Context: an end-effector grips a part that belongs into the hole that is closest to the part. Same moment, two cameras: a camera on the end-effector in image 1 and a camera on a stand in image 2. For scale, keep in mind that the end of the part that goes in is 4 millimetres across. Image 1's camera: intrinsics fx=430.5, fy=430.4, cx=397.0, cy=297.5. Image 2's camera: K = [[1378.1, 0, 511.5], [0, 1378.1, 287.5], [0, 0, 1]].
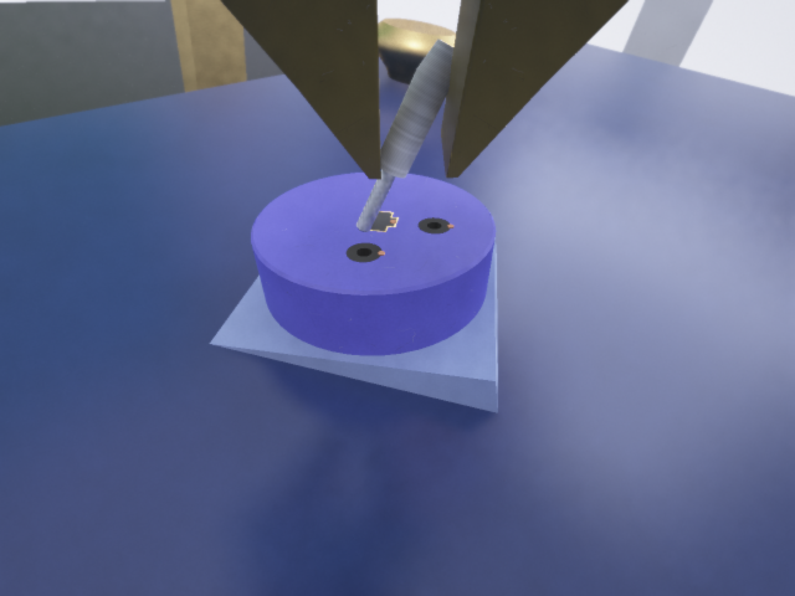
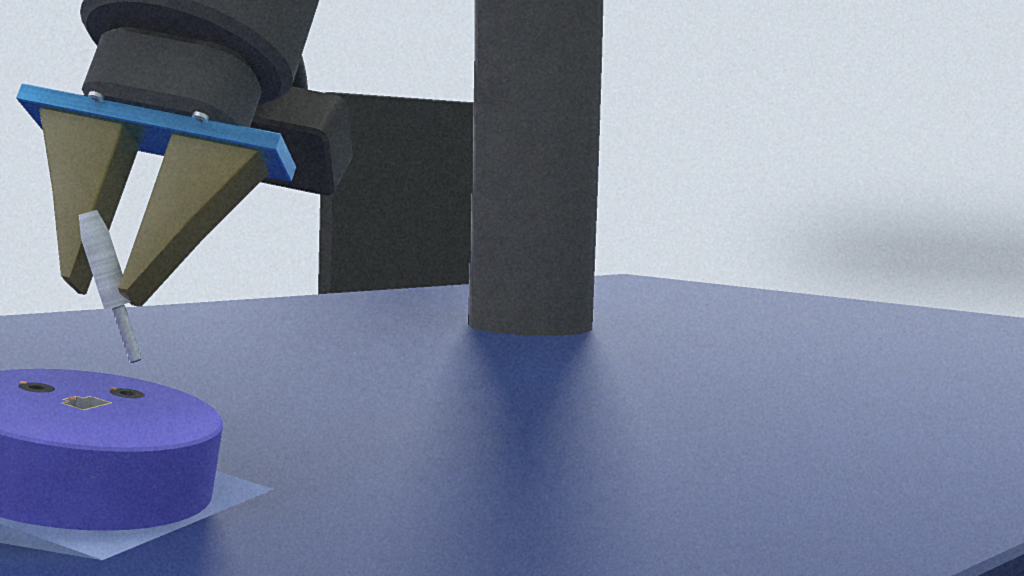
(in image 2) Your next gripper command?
Tilt the part's back end 25 degrees to the right and 7 degrees toward the viewer, pivoting on its tip. Shift the part 0.13 cm to the left and 0.30 cm toward the viewer. Then slide it straight in.
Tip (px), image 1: (362, 229)
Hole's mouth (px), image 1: (364, 252)
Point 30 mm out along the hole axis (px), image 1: (358, 148)
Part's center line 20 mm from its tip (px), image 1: (394, 161)
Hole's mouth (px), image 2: (127, 393)
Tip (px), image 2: (136, 361)
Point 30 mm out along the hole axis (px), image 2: (140, 297)
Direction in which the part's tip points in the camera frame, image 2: [0.27, 0.95, 0.13]
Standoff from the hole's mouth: 0.94 cm
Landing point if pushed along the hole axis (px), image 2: (131, 391)
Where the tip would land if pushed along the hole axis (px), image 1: (363, 258)
